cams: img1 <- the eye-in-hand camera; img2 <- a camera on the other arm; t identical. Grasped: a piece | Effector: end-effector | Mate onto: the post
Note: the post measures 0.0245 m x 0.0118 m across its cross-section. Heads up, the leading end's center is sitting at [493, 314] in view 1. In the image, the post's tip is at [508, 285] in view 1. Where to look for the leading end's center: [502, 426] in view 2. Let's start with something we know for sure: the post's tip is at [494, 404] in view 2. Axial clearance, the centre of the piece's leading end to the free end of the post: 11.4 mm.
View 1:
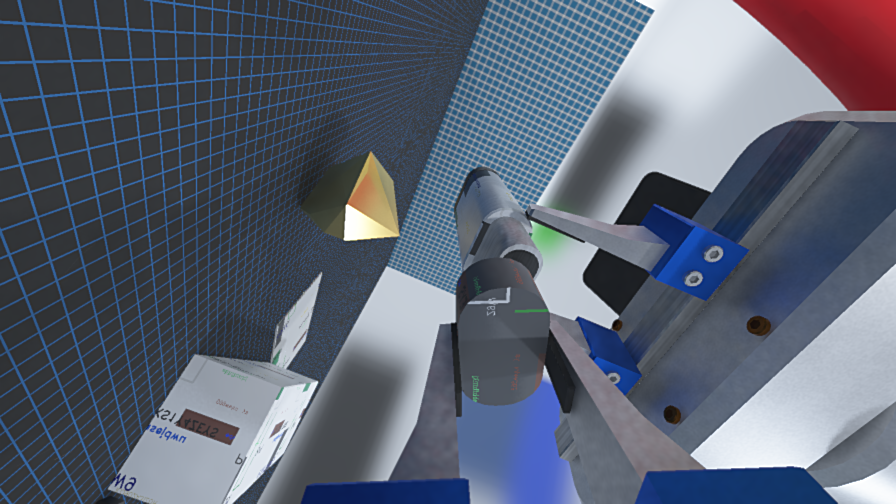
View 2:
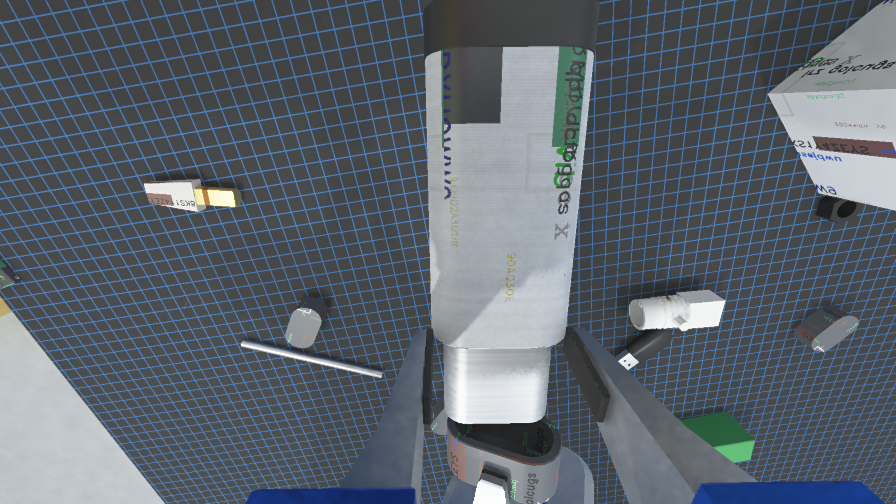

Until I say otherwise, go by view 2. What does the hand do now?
Roll the piece 23° clockwise, as seen from its back end. Shift the piece 2.3 mm left and 5.3 mm towards the camera. Then push it straight on.
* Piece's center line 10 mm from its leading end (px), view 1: [500, 343]
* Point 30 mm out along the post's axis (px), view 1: [538, 369]
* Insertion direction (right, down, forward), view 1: [-0.02, -0.43, 0.90]
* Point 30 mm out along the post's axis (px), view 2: [490, 496]
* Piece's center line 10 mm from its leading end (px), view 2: [501, 456]
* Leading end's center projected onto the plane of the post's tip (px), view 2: [504, 391]
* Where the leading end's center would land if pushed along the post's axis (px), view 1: [487, 289]
